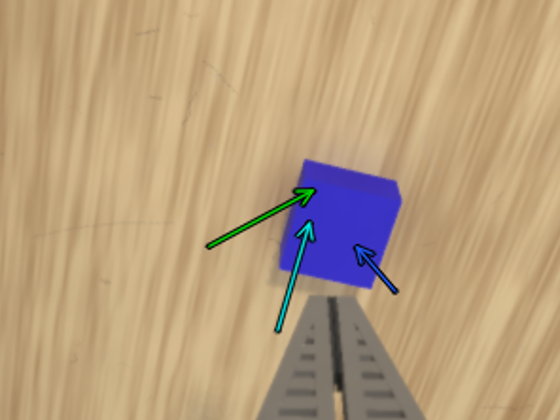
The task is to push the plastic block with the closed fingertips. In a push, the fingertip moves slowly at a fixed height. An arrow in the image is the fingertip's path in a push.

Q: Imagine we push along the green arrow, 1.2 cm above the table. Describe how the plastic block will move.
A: It slides, and turns clockwise by about 25° (seen from above).
